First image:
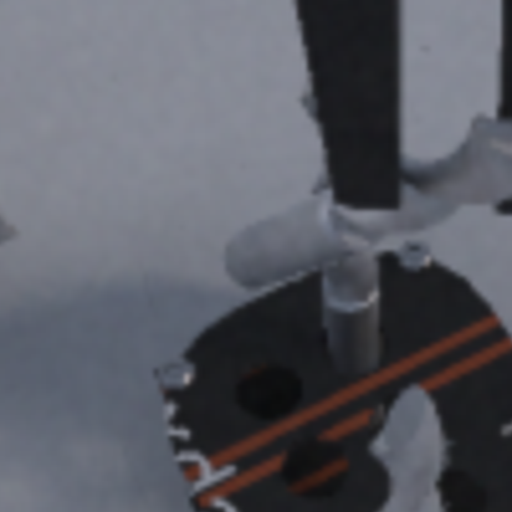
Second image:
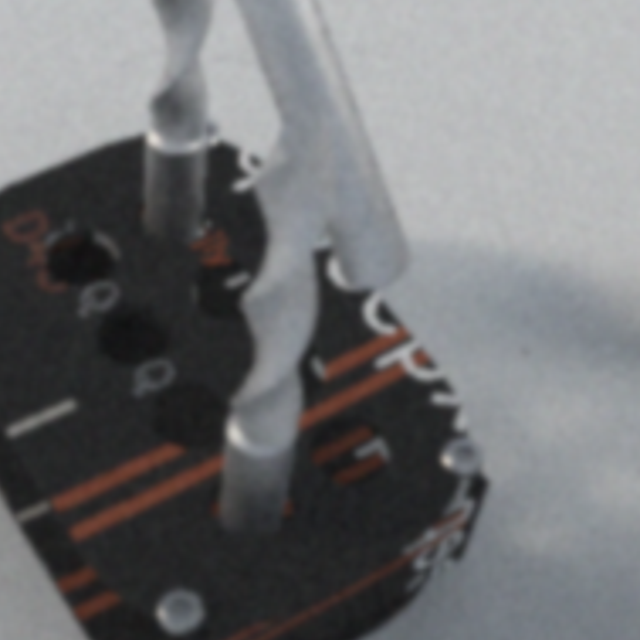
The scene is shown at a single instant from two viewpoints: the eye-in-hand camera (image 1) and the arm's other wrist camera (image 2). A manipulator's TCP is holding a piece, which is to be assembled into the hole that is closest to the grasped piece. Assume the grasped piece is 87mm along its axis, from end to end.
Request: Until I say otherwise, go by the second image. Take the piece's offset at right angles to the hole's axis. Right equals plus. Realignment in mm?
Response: 1 mm
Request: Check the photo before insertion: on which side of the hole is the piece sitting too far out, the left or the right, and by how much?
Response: The left, 1 mm
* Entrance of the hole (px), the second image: [351, 449]
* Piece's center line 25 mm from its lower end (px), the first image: [314, 232]
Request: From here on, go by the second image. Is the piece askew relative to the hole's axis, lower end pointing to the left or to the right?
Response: Right
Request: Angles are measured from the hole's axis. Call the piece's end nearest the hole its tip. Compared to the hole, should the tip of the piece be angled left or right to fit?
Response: Left.
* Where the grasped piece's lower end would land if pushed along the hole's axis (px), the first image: [275, 388]
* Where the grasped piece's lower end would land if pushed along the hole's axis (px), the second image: [343, 449]
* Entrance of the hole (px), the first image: [268, 388]
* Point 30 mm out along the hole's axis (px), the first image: [248, 281]
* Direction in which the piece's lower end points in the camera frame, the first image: [-0.37, 0.08, 0.93]
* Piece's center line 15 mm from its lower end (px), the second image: [332, 148]
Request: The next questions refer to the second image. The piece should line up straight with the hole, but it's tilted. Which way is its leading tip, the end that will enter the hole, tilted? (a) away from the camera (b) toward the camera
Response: b
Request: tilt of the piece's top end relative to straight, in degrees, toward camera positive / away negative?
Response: -17°
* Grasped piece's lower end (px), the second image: [379, 272]
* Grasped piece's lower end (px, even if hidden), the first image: [251, 259]
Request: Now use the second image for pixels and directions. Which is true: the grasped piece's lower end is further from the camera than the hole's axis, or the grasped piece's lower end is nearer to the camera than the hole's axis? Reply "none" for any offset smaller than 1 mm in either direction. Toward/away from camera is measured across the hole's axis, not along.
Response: none
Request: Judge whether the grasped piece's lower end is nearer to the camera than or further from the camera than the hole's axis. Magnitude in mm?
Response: 0 mm
